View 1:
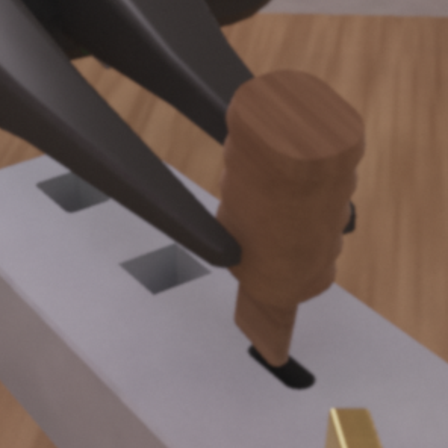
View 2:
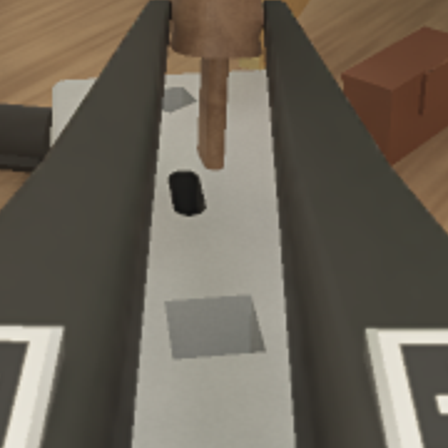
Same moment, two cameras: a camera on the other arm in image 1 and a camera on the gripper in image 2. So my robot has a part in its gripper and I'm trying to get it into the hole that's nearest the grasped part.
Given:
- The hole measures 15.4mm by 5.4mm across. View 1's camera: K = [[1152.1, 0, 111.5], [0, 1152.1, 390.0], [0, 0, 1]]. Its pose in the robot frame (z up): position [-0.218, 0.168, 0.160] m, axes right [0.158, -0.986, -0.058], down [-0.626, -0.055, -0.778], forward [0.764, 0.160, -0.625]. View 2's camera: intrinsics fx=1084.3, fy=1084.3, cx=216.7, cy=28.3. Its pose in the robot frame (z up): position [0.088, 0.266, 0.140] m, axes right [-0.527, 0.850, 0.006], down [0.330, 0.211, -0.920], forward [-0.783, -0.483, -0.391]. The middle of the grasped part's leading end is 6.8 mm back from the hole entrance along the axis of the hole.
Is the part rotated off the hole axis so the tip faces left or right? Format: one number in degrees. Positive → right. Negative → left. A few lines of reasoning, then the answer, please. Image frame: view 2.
Tip at (210, 160)
20 mm back along its center line: (215, 51)
If it were straight, that would be at (210, 60)
The difference has a component of 4.9 px right
At about 5.66 px/mm, that's 4.9 / 5.66 = 0.9 mm
Its rear end leans asin(0.9 / 20) = 3° that way, so its tip points left
=> -3

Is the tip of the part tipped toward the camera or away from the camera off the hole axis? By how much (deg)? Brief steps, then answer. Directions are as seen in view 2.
If it were straight, the part would be seen about 60° from end-on
It's seen about 75° from end-on
Its rear end leans 75 - 60 = 15° away from the camera, so its tip points toward the camera
=> toward, 15°

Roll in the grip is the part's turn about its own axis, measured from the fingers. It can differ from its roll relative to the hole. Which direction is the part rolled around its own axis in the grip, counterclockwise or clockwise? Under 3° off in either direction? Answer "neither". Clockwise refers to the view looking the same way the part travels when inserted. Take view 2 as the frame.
counterclockwise

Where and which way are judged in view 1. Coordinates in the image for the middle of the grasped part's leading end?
(260, 340)

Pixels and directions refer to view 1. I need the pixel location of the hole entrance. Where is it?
(281, 364)

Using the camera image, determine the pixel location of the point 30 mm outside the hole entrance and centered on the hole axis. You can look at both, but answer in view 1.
(287, 217)

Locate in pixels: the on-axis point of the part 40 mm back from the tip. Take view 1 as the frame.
(289, 164)

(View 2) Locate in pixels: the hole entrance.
(186, 192)

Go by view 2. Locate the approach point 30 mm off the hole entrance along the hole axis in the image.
(185, 43)

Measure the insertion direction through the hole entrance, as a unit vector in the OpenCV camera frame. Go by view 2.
[-0.01, 0.92, 0.39]

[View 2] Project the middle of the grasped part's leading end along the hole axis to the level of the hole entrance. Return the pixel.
(210, 192)

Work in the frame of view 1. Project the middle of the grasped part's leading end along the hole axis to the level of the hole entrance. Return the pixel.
(259, 371)

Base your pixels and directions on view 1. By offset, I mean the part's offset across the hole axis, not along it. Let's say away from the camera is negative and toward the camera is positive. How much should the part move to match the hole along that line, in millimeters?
-2.0 mm

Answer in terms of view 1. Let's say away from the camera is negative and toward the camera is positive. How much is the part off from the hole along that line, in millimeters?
+2.0 mm
